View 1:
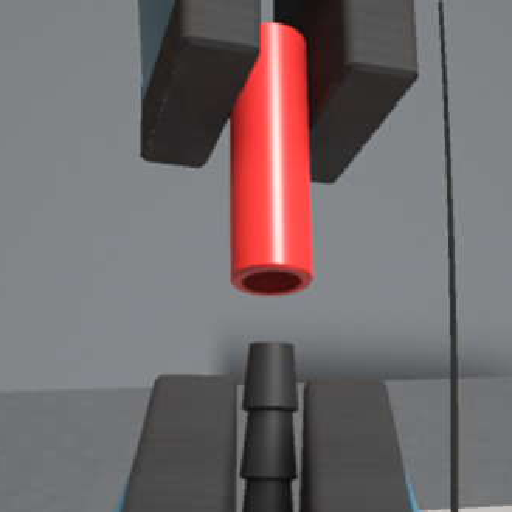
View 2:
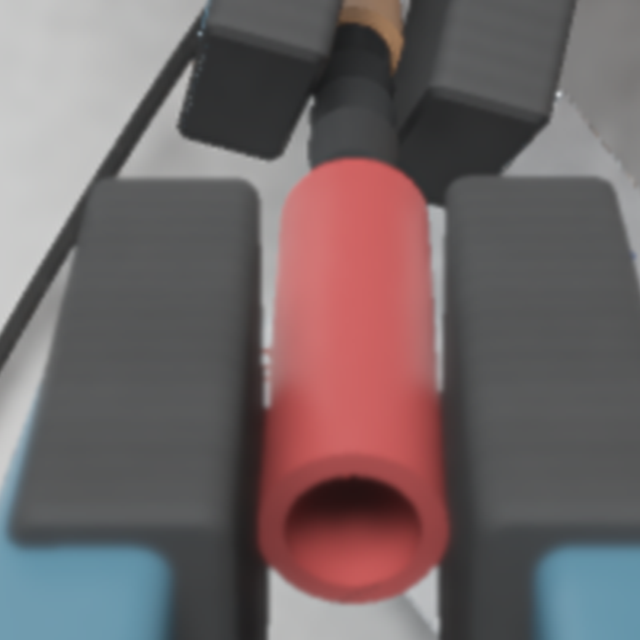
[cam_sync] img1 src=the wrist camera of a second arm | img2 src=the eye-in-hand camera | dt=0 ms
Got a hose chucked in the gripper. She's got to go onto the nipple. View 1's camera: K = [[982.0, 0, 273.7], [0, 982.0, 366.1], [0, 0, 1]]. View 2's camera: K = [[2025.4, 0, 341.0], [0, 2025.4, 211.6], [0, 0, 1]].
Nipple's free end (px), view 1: (271, 345)
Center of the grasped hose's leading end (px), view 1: (271, 282)
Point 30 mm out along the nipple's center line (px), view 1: (278, 46)
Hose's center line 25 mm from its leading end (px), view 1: (267, 56)
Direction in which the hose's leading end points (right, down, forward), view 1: [0.02, 0.96, -0.30]
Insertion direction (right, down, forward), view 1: [-0.02, 0.99, -0.14]
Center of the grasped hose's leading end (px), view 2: (354, 223)
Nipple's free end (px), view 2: (352, 184)
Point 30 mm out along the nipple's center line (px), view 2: (353, 419)
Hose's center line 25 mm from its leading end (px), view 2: (352, 514)
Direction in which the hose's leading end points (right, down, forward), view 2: [0.01, -0.49, 0.87]
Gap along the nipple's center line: 6 mm
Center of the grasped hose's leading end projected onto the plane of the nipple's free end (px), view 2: (354, 185)
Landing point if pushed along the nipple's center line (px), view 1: (270, 345)
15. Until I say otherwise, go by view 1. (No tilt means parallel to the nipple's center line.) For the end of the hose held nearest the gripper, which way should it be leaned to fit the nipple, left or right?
right
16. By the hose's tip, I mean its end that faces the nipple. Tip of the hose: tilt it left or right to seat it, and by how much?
Left by 2°
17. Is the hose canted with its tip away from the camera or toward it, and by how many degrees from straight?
Tip toward the camera, 9°
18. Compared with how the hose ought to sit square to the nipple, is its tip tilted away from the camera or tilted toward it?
Toward it
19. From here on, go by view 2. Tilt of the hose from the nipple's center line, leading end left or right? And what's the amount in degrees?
0°
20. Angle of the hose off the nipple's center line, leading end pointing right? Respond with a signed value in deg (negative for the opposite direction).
0
